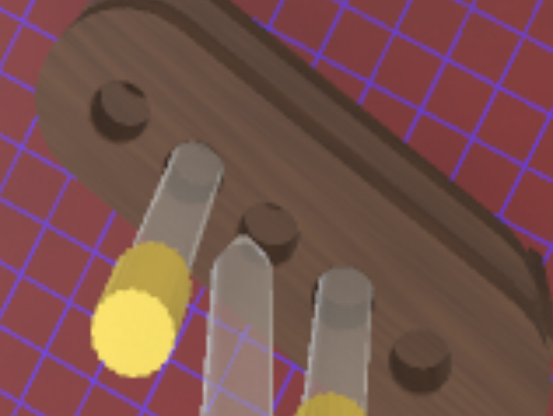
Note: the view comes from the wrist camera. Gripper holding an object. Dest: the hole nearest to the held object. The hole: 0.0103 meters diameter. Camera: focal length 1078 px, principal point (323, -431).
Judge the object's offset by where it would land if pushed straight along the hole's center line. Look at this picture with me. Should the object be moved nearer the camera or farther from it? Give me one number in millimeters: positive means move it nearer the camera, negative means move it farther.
-2.8 mm

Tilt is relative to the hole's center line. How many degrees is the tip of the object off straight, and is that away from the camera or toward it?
2°, away from the camera

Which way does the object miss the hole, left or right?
left

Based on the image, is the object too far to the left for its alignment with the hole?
Yes

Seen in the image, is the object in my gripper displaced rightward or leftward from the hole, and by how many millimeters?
Leftward, 3.8 mm

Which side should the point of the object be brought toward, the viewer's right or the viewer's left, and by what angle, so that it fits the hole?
The viewer's right, 8°

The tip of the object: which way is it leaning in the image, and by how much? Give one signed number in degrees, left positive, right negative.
8°

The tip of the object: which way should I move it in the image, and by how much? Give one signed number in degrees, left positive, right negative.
-8°
